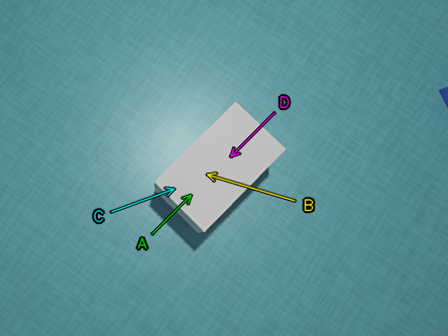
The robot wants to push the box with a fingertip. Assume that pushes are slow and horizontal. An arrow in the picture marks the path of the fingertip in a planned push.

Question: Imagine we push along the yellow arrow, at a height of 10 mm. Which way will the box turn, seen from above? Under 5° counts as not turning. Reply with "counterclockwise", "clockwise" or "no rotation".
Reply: no rotation
